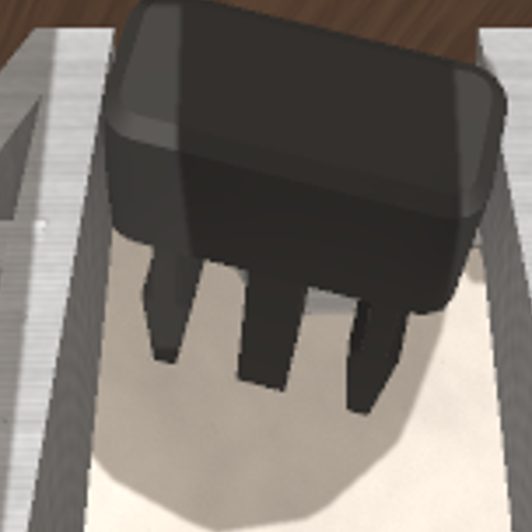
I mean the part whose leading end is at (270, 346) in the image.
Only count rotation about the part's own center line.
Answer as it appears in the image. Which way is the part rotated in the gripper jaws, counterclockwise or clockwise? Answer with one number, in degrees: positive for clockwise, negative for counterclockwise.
14
